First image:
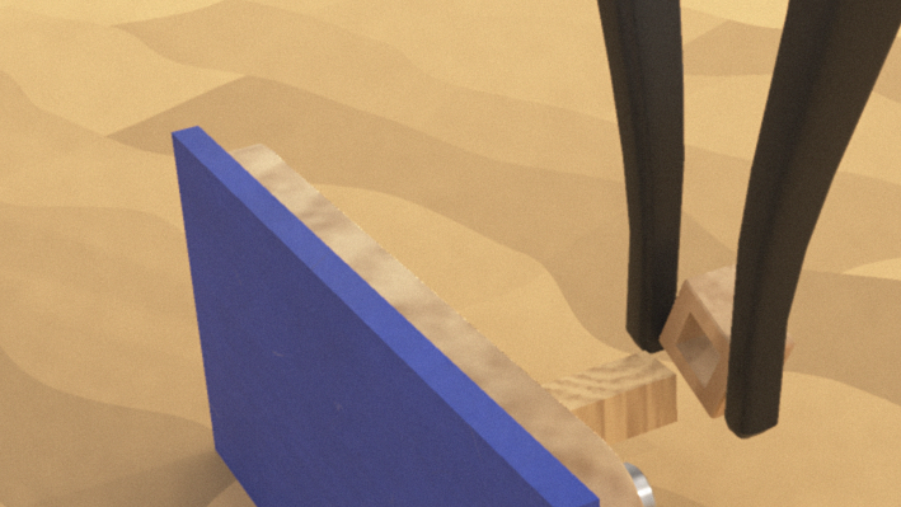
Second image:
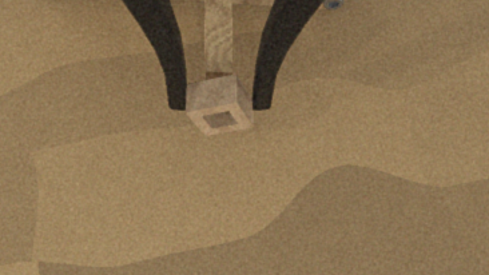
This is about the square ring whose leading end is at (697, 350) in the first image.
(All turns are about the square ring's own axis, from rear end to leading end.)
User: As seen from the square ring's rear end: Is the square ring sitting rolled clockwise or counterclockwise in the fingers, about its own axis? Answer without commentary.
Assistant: counterclockwise
